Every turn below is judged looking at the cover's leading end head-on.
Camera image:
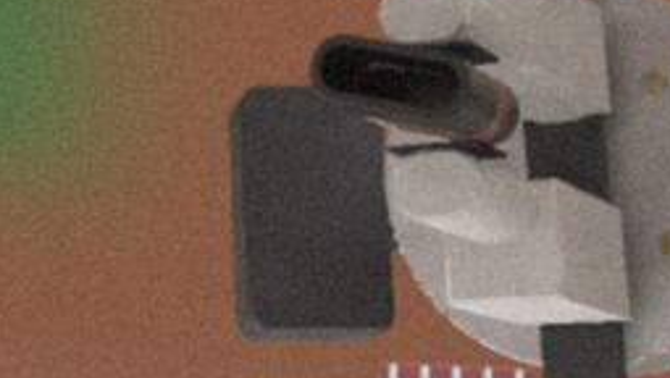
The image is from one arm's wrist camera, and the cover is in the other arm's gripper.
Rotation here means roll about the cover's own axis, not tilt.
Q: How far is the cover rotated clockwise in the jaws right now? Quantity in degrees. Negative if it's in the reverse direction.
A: 15.8
